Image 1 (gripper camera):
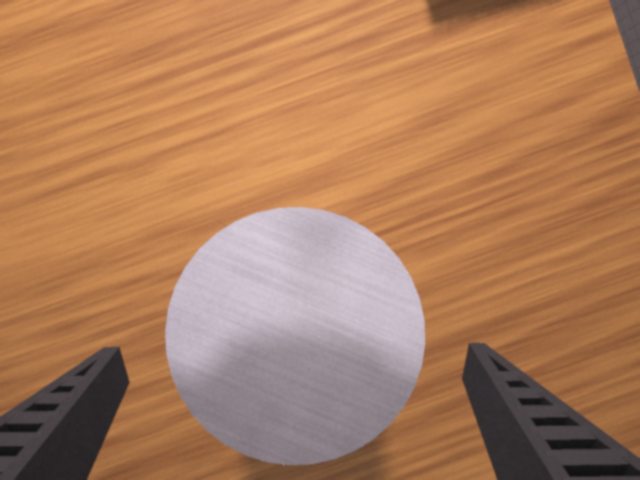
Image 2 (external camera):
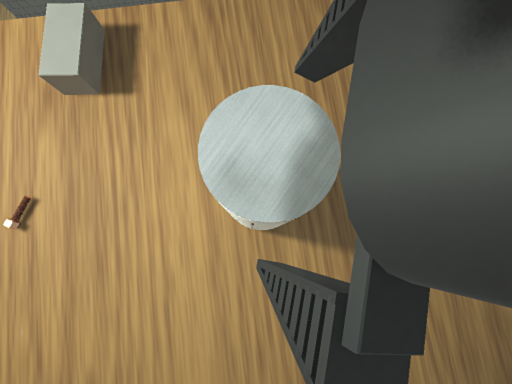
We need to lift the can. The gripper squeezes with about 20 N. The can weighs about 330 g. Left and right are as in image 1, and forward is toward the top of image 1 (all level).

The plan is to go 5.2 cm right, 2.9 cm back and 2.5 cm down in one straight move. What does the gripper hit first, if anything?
The can
